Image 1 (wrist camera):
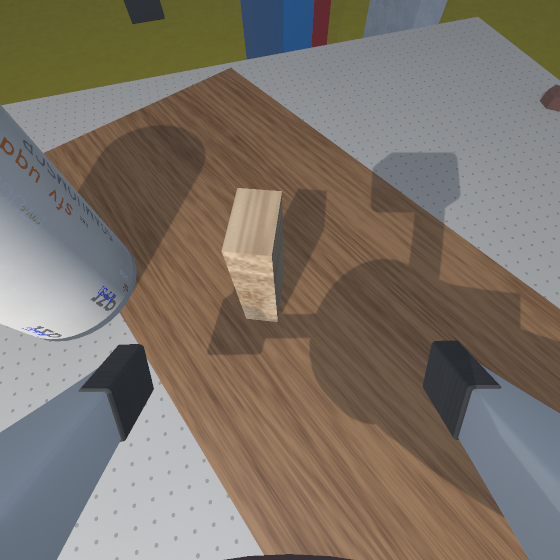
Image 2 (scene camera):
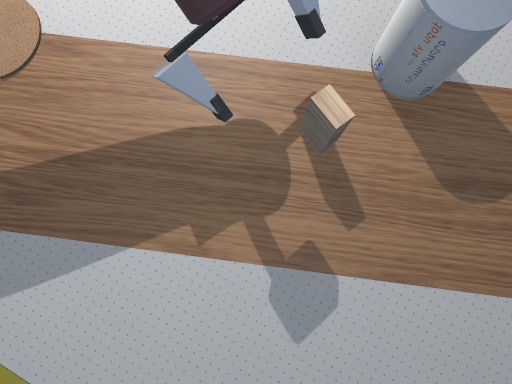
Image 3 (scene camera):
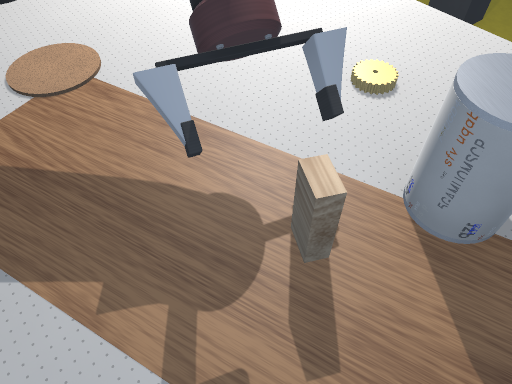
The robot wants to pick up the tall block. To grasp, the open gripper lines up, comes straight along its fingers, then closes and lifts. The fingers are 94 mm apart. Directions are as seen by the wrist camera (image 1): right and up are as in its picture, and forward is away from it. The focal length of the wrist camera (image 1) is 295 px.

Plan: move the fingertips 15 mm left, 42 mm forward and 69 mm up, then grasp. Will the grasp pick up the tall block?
Yes

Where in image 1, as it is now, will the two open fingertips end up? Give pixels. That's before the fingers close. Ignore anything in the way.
[157, 200] and [352, 196]

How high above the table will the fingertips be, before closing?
58 mm
